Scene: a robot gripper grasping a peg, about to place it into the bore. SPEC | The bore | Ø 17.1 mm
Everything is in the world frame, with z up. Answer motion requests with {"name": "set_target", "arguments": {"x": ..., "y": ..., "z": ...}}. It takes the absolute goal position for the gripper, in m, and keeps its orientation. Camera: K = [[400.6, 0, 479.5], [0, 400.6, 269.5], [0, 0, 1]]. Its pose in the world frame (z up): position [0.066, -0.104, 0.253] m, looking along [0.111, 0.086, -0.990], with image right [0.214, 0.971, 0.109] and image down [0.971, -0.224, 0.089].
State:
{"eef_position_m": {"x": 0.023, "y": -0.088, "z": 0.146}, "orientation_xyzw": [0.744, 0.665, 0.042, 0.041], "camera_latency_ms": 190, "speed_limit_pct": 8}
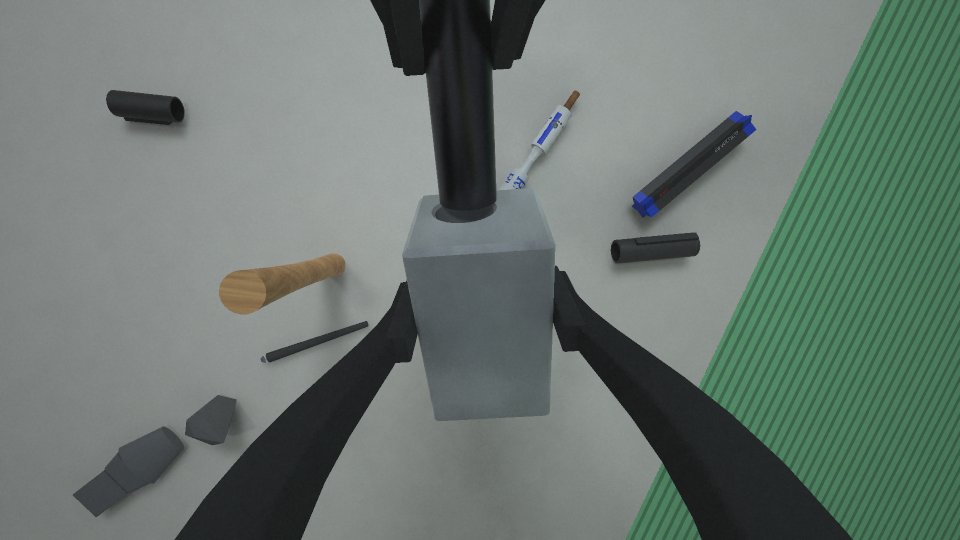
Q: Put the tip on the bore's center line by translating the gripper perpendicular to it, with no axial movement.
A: {"name": "set_target", "arguments": {"x": 0.024, "y": -0.090, "z": 0.149}}
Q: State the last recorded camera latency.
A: 190 ms
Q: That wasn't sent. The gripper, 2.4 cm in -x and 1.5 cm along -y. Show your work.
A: Now at {"x": 0.023, "y": -0.088, "z": 0.146}
Move by {"x": -0.024, "y": -0.015, "z": 0.000}
x: 0.023 - 0.024 = -0.001
y: -0.088 - 0.015 = -0.103
z: 0.146 + 0.000 = 0.146
Answer: {"name": "set_target", "arguments": {"x": -0.001, "y": -0.103, "z": 0.146}}
